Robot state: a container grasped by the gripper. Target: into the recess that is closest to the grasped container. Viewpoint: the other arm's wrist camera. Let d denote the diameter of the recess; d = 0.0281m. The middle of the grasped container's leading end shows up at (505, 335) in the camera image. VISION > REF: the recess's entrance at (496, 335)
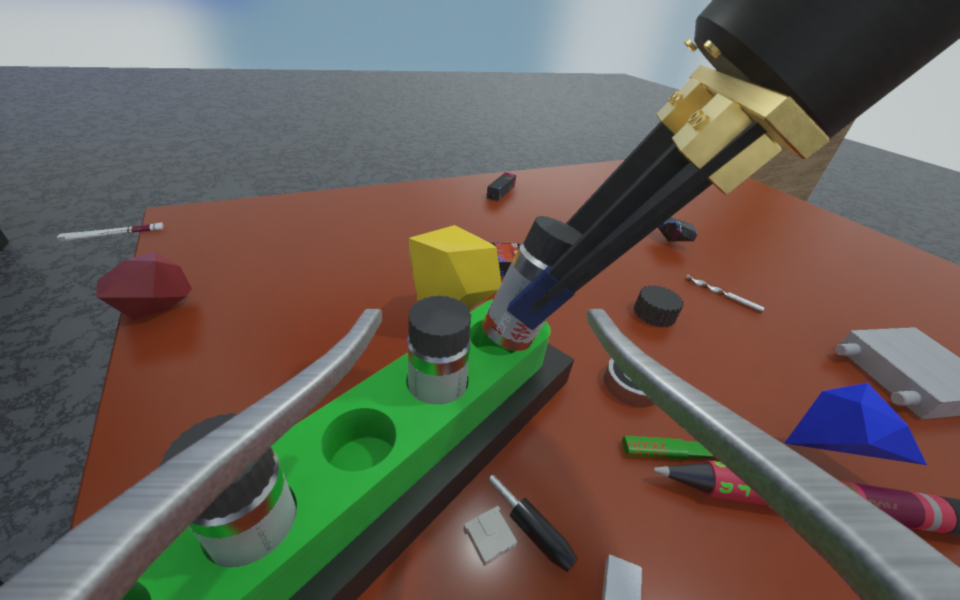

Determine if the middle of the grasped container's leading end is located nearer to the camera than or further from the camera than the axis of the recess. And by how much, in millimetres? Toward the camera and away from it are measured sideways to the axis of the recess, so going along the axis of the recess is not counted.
7.6 mm nearer
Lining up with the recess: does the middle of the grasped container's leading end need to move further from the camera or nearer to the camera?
further
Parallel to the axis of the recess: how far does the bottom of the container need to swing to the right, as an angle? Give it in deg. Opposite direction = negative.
16
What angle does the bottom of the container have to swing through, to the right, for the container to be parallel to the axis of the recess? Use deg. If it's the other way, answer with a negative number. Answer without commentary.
16
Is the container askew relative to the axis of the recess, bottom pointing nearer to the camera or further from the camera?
nearer
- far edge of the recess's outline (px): (499, 318)
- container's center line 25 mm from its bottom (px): (527, 294)
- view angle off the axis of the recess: 48°
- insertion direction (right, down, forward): [-0.09, 0.79, 0.61]
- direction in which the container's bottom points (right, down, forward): [-0.38, 0.78, 0.49]
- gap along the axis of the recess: 8.2 mm
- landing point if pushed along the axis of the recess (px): (503, 347)
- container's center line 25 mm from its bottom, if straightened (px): (512, 294)
